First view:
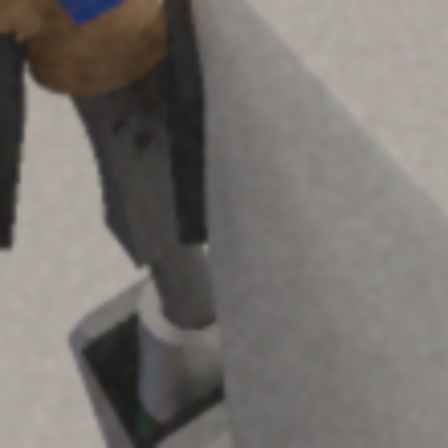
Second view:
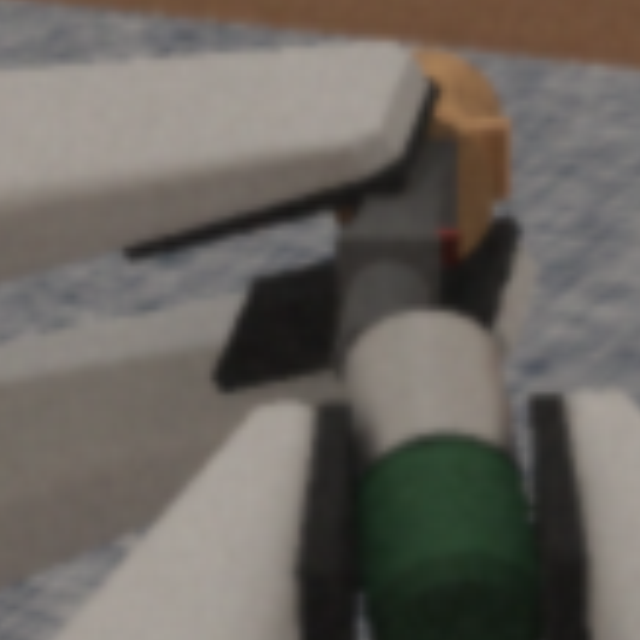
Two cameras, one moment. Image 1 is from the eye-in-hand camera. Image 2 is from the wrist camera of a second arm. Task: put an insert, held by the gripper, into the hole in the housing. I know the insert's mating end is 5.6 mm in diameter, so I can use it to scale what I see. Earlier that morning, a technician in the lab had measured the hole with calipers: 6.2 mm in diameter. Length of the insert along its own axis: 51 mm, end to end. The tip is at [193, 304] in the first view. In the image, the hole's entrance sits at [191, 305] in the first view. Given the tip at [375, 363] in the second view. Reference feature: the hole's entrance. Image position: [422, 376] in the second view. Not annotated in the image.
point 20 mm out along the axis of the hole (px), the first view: [197, 157]
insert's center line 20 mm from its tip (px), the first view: [139, 153]
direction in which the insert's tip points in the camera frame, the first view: [0.25, 0.83, 0.51]
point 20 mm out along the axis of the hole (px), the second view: [398, 207]
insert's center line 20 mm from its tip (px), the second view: [398, 253]
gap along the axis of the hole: 4 mm
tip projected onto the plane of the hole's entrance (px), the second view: [379, 398]
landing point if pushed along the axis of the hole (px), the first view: [192, 331]

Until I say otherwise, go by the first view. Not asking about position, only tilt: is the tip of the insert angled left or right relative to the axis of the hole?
right

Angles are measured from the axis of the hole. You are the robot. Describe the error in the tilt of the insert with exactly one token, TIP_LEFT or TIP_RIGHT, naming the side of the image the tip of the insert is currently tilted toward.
TIP_RIGHT

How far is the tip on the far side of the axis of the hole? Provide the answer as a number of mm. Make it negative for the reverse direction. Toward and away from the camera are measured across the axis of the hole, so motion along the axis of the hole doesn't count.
-3

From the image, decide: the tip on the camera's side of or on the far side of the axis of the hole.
camera's side

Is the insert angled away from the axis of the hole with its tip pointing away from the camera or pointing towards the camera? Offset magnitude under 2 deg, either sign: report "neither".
neither
